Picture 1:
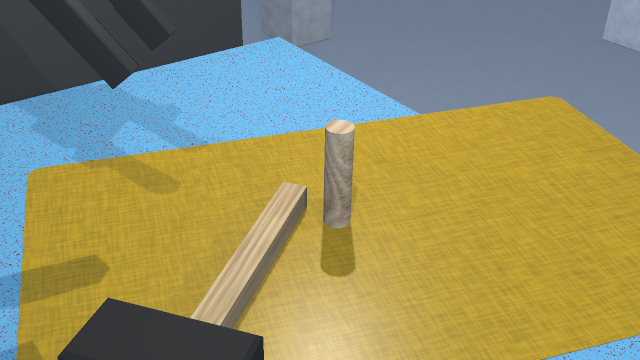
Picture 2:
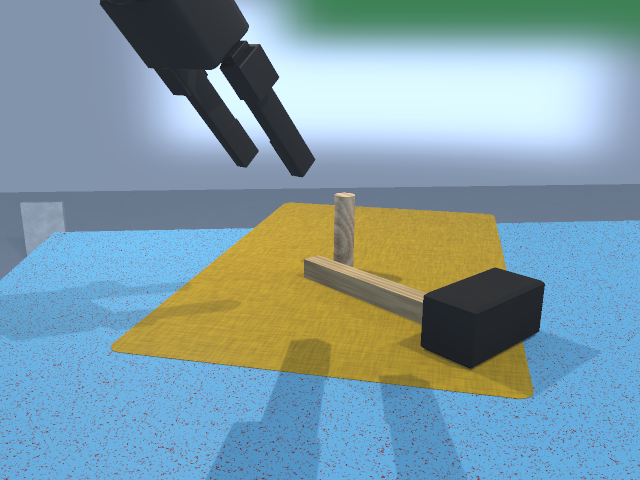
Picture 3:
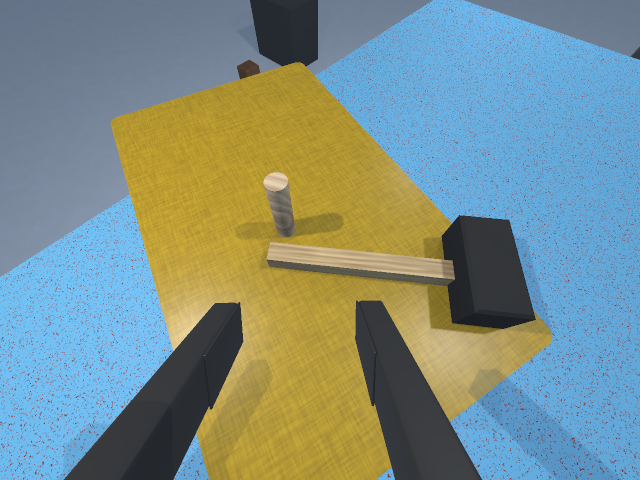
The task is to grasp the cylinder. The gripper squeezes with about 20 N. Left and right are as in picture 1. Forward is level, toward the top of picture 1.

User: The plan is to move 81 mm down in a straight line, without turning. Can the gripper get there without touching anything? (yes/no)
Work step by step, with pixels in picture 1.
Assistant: Path of the gripper's tip: [146, 58] to [158, 151]
Height above the table: 148 mm to 67 mm
Nothing is in the way.
Answer: yes
